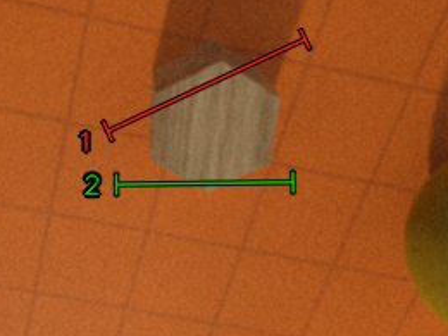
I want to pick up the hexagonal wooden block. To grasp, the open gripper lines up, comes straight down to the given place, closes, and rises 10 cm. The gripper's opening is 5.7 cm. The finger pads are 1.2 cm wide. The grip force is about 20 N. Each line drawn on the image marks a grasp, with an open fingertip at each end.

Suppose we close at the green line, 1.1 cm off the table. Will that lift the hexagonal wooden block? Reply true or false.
false
